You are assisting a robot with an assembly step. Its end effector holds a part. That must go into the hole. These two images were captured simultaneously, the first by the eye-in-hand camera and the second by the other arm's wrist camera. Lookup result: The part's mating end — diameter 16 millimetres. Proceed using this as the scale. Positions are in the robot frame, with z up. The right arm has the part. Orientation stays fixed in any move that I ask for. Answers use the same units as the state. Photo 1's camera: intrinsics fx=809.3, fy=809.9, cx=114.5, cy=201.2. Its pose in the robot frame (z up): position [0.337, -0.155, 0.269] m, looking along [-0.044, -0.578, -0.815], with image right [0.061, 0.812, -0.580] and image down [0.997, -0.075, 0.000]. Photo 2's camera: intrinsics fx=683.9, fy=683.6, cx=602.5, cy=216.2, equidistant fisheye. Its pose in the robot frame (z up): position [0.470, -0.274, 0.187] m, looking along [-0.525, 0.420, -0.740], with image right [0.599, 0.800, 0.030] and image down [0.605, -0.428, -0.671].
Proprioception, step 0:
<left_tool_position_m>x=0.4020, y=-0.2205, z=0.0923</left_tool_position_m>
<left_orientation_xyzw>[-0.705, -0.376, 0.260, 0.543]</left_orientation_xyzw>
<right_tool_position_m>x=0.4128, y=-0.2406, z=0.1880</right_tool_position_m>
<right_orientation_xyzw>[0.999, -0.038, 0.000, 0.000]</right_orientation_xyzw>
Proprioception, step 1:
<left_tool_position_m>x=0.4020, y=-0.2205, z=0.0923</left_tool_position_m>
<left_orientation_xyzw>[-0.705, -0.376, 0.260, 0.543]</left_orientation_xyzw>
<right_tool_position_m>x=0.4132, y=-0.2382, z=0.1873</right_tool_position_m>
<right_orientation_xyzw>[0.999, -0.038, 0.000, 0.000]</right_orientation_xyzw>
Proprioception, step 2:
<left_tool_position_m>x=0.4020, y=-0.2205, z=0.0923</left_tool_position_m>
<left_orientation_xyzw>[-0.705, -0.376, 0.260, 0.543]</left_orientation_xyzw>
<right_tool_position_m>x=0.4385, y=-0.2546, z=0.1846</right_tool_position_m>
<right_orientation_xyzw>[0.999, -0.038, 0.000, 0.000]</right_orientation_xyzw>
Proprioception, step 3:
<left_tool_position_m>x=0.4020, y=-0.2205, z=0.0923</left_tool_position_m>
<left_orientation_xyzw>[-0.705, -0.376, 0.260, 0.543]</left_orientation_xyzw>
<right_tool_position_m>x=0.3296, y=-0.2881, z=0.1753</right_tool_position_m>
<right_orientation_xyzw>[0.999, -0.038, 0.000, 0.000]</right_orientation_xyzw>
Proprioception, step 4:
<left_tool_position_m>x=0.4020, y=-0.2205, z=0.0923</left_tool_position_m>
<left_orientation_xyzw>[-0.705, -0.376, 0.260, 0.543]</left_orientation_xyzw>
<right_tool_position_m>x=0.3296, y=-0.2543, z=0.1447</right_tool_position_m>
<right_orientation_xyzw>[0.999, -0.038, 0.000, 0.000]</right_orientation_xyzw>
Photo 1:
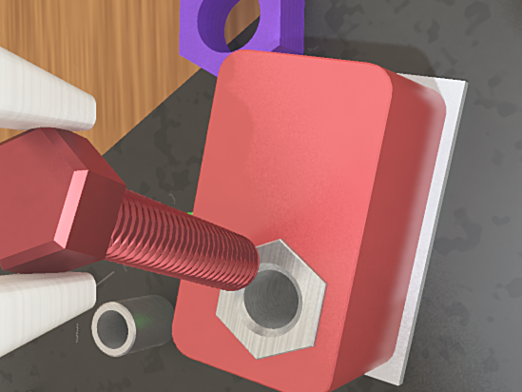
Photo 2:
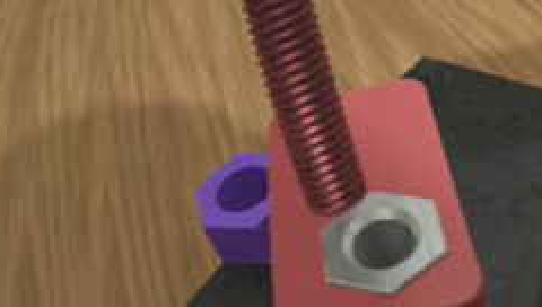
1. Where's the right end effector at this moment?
x=0.3296, y=-0.2543, z=0.1447

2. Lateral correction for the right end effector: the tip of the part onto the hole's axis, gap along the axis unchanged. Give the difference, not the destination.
x=0.0109, y=0.0053, z=0.0000
